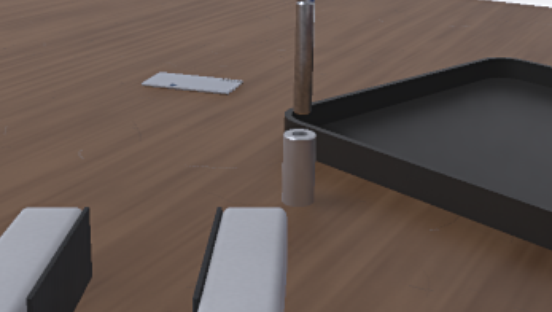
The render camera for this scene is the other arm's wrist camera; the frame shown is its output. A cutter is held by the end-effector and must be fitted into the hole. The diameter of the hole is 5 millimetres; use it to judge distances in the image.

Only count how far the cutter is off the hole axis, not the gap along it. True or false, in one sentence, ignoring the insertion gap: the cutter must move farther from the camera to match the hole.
True, it must move farther from the camera.
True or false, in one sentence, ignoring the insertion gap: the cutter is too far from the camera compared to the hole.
False, it is not too far from the camera.
